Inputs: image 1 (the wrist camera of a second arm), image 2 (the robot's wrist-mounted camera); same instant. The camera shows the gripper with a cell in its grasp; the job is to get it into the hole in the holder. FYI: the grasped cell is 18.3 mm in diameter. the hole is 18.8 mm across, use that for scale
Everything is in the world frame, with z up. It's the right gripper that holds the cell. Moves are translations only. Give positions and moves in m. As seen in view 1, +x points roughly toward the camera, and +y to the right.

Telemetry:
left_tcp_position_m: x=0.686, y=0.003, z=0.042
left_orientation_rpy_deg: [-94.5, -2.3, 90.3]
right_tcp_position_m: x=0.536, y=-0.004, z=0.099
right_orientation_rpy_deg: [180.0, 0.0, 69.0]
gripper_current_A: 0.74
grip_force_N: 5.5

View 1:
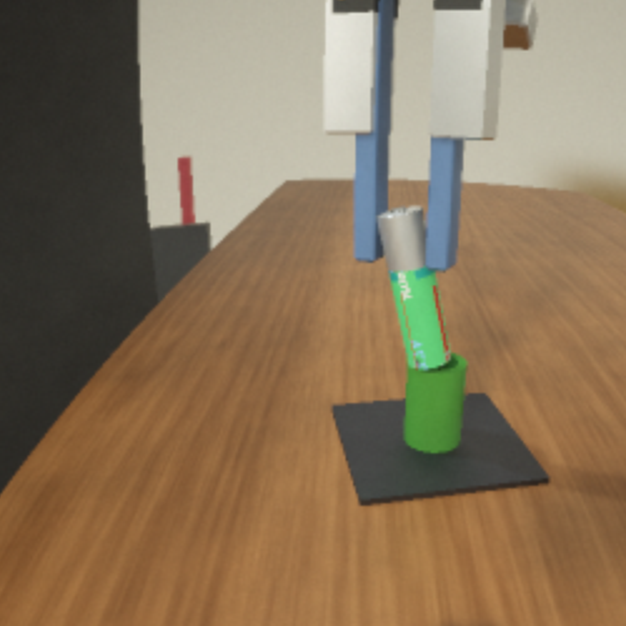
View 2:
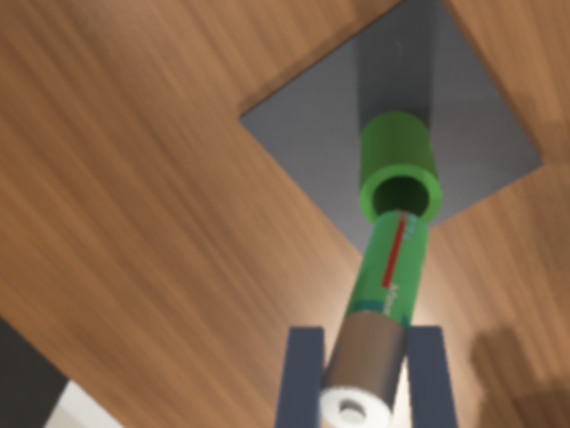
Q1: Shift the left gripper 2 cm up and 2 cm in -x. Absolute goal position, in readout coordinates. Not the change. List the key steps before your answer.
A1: Now at x=0.686, y=0.003, z=0.042
Move by x=-0.020, y=0.000, z=0.020
x: 0.686 - 0.020 = 0.666
y: 0.003 + 0.000 = 0.003
z: 0.042 + 0.020 = 0.062
Answer: x=0.666, y=0.003, z=0.062
